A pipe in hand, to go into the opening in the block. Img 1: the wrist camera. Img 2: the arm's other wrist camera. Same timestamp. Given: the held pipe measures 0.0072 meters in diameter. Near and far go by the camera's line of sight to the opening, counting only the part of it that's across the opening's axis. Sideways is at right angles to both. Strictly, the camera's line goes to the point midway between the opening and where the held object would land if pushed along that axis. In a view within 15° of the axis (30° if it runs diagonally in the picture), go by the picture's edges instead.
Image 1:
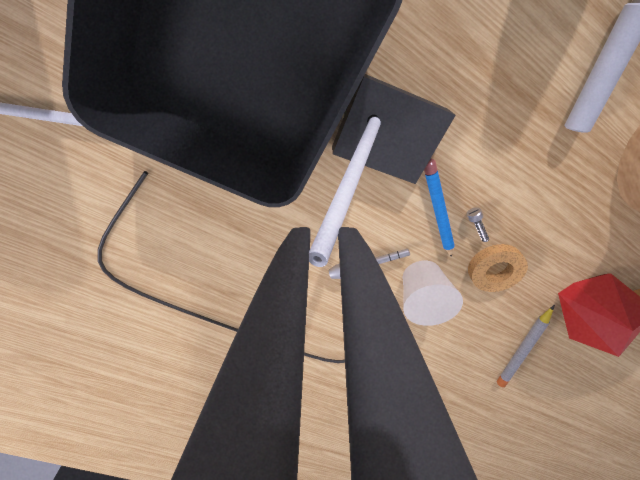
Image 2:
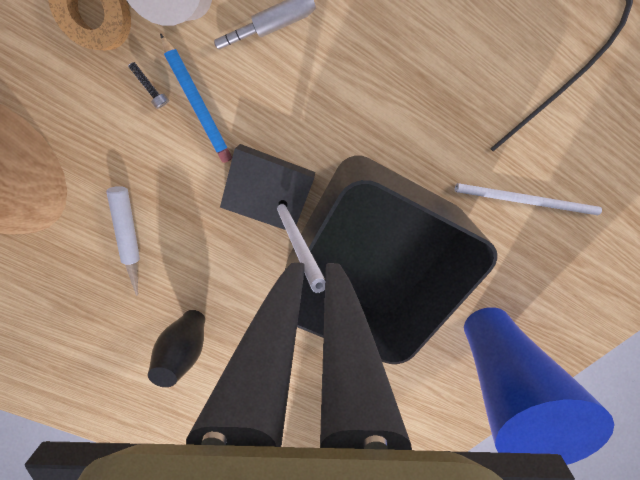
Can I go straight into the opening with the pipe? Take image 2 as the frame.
No. Swing the pipe's tail end 13° left and 11° away from the camera, pivoting on its tip. Shift the pipe 0.6 mm towards the camera. Then push it straight in.
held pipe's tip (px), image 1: (374,122)
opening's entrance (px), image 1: (373,120)
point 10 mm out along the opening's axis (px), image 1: (375,125)
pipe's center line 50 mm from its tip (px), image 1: (358,161)
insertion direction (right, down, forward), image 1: [0.00, -0.56, 0.83]
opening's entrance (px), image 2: (282,204)
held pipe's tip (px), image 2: (281,208)
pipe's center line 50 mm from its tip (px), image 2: (292,230)
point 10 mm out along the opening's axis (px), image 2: (281,209)
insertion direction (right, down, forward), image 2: [0.02, -0.45, 0.89]
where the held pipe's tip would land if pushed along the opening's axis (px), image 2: (283,205)
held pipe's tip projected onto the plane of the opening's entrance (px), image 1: (373,119)
